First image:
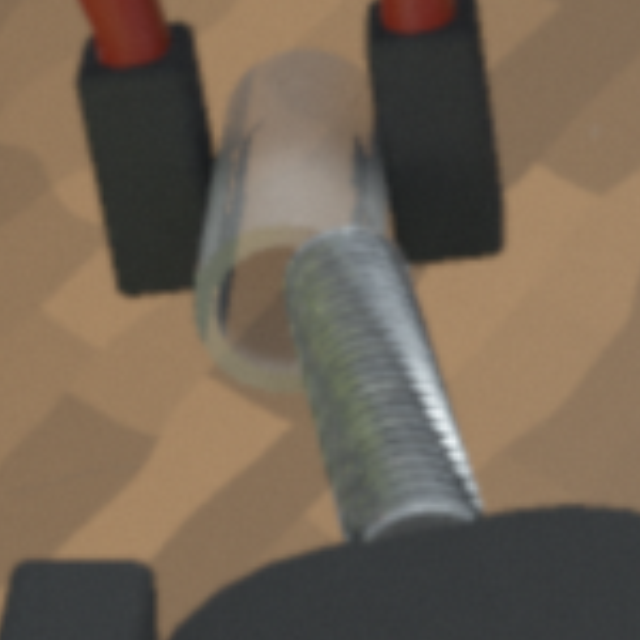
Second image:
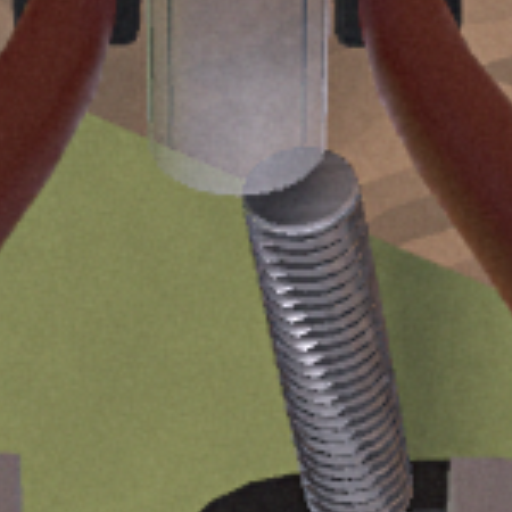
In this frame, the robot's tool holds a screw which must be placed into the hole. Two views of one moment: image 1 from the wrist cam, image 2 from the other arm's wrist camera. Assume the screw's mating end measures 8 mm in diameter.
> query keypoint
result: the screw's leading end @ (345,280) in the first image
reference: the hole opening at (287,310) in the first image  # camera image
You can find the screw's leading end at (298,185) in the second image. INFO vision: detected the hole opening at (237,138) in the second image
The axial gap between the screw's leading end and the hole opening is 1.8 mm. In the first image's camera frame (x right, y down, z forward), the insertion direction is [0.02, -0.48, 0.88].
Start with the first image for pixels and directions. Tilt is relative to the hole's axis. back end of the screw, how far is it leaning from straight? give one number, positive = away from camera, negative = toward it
+3°

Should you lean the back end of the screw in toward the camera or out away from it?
toward

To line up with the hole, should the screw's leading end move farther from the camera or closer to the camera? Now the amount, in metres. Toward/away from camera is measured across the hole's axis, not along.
0.0033 m farther

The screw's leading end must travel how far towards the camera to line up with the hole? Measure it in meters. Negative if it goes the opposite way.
-0.0033

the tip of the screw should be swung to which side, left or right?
right

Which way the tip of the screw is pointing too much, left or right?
It points too much to the left.

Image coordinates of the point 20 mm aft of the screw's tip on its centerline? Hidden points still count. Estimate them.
(394,458)

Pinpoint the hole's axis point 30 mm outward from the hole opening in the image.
(259,560)

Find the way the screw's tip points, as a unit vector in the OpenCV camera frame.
[-0.15, -0.53, 0.83]

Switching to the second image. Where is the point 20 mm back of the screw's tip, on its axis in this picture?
(341,396)

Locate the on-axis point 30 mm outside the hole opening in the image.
(236,479)

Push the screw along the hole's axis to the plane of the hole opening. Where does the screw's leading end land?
(299,162)

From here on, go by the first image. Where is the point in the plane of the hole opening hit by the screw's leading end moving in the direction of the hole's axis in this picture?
(346,267)
